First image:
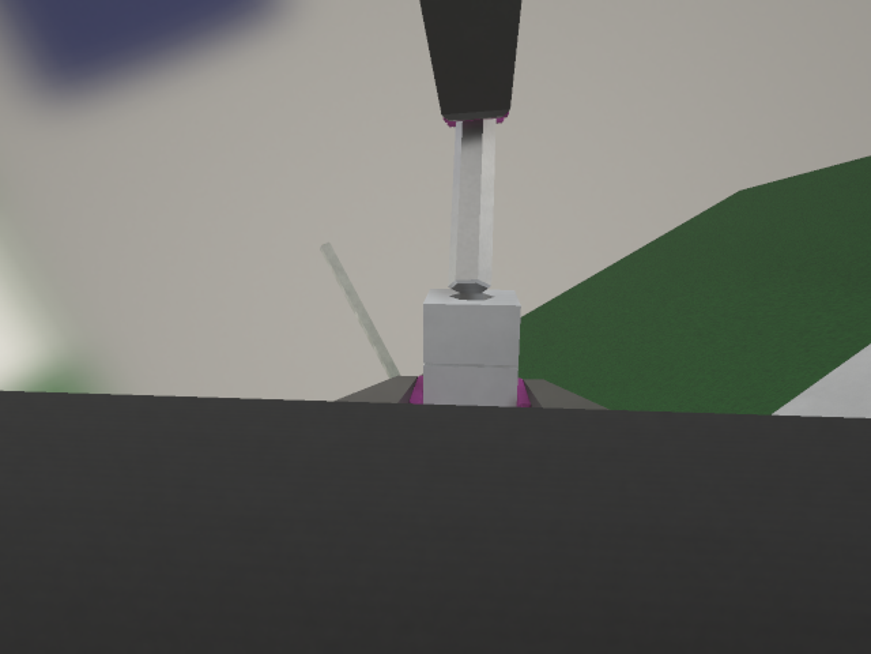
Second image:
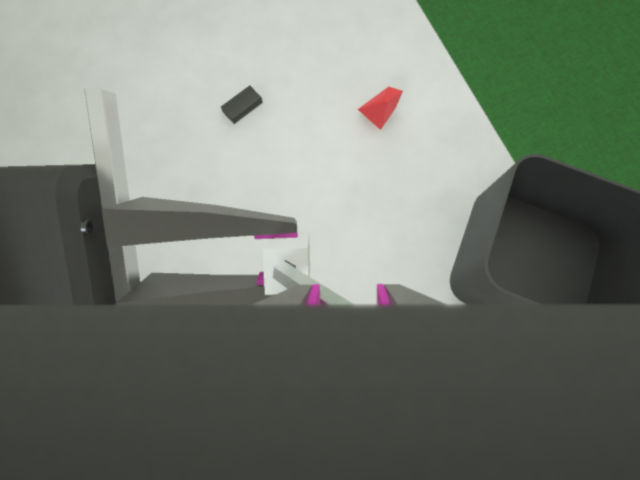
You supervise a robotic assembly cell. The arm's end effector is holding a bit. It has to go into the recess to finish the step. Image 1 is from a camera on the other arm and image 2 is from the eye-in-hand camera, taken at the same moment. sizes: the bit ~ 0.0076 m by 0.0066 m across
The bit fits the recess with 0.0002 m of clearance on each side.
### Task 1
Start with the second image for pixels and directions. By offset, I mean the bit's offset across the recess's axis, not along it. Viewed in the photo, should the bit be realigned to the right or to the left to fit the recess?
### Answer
Right
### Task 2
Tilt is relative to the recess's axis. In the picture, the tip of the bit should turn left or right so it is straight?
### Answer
right
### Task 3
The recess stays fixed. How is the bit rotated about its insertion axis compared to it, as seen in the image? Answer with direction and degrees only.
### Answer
clockwise 9 degrees
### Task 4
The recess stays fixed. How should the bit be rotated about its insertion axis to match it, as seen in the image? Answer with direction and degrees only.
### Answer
counterclockwise 9 degrees
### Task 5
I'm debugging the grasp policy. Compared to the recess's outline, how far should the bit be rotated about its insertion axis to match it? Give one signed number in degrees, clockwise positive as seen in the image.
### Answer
-9°
